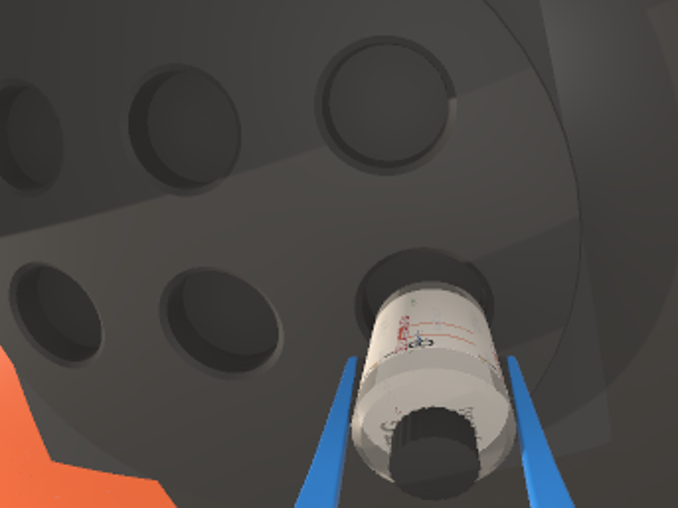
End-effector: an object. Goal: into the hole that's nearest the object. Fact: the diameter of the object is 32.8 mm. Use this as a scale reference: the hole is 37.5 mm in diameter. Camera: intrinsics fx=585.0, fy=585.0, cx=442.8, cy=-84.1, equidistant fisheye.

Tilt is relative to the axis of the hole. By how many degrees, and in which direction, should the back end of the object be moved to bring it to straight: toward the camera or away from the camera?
3°, away from the camera

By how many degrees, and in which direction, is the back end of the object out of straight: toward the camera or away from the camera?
3°, toward the camera

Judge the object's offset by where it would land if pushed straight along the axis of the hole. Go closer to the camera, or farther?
Closer.

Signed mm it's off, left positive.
-1.7 mm
